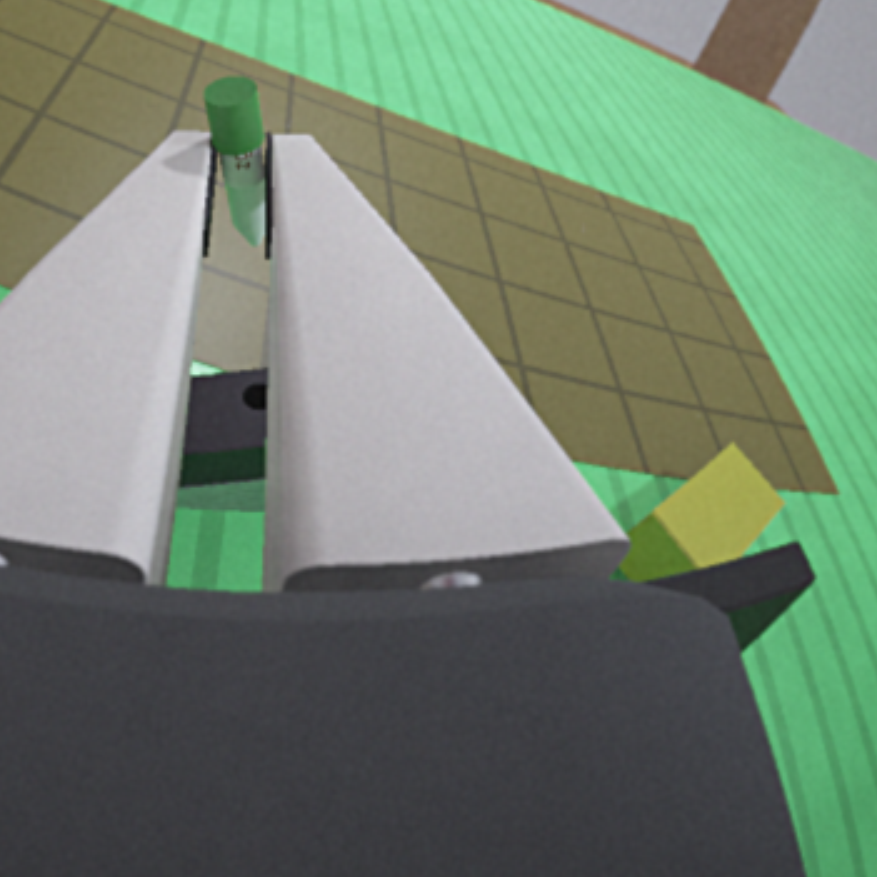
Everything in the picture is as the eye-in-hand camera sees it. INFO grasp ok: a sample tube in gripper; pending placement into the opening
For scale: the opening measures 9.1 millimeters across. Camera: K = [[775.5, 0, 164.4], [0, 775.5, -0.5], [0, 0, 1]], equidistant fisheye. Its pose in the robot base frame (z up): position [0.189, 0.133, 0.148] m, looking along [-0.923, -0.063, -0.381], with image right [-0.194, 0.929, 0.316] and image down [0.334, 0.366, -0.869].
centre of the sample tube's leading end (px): (255,243)
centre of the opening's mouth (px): (259,396)
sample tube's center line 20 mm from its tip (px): (243,169)
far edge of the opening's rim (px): (260,383)
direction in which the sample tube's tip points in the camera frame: [0.18, 0.89, 0.42]
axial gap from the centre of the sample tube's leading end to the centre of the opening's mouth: 61.6 mm
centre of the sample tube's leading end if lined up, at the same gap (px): (277,227)
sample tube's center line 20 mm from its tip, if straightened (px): (261,167)
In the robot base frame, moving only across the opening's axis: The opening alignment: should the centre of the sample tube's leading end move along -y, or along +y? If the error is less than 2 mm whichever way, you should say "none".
+y
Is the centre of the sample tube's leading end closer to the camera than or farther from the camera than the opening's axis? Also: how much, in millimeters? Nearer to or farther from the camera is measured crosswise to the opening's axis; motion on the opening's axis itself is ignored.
5.5 mm closer
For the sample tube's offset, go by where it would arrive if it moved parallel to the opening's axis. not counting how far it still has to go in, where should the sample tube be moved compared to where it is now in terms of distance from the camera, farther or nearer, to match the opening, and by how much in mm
farther, 5.5 mm
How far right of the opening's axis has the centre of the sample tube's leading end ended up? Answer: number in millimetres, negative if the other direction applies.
-4.3
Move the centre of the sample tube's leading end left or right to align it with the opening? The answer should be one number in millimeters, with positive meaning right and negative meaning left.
4.3
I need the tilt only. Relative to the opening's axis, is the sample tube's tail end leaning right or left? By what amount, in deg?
10° left
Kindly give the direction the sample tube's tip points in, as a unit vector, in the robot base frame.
[-0.13, 0.47, -0.87]
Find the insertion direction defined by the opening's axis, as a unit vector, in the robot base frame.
[-0.10, 0.32, -0.94]
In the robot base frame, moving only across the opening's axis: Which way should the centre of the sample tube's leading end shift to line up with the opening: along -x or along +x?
-x
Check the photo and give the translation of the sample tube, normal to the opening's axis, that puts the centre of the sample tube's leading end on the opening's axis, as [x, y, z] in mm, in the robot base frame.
[-5.6, 3.7, 1.8]
